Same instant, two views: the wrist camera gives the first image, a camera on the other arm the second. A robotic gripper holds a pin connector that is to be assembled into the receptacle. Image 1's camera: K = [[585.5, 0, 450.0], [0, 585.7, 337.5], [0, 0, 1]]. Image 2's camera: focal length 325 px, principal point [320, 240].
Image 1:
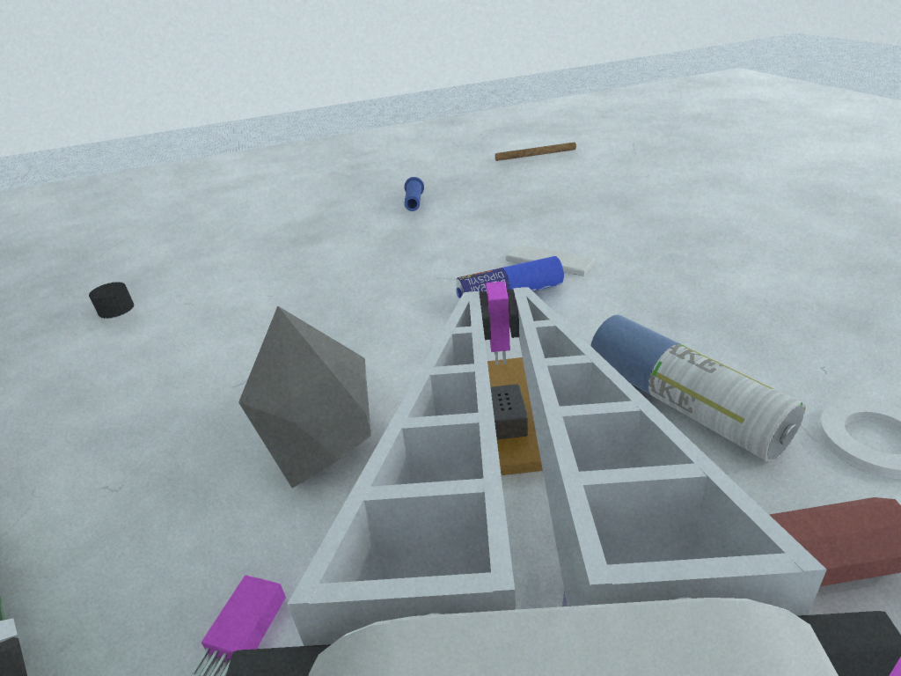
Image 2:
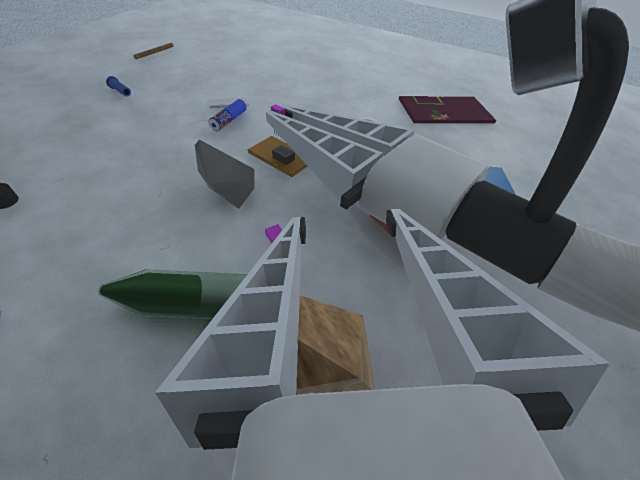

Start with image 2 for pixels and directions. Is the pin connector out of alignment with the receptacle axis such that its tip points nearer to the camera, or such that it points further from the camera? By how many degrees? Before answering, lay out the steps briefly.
If it were straight, the pin connector would be seen about 59° from end-on
It's seen about 59° from end-on
Its top leans 59 - 59 = 0°
Answer: 0 deg
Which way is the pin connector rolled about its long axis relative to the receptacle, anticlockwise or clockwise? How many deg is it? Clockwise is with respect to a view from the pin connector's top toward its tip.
clockwise, 3 deg
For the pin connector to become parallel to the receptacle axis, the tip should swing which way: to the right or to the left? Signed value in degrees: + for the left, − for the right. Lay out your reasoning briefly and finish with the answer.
Tip at [278, 134]
20 mm back along its center line: [277, 113]
If it were straight, that would be at [278, 113]
The difference has a component of 0.2 px to the left
At about 1.17 px/mm, that's 0.2 / 1.17 = 0.2 mm
Its top leans asin(0.2 / 20) = 1° that way, so its tip points to the right
Answer: 1
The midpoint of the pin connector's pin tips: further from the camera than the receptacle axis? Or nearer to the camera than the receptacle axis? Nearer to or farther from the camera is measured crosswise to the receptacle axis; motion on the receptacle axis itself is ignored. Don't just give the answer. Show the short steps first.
Image 2: tip at [278, 134], receptacle at [283, 150]
Image 1: tip at [500, 357], receptacle at [504, 401]
Let g be the gap along the axis, d the offset away from image 2's camera, and s the offset to the right in image 2
s ≈ -4.2 mm
In image 2 it looks 14.1 mm out along the axis: 0.83 g + 0.55 d = 14.1
In image 1 it looks -0.8 mm across the axis (right is positive): 0.65 d + 0.76 s = -0.8
Solving: g = 14.5 mm, d = 3.7 mm
Answer: further
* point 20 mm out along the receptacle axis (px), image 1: [502, 353]
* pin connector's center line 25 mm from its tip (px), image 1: [496, 291]
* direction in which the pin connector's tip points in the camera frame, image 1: [0.09, 0.83, 0.55]
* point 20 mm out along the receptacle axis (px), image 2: [283, 131]
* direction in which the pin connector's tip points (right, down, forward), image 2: [-0.07, 0.66, 0.75]
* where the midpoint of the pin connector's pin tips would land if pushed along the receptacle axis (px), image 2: [278, 148]
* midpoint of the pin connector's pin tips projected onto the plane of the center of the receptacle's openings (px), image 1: [501, 391]
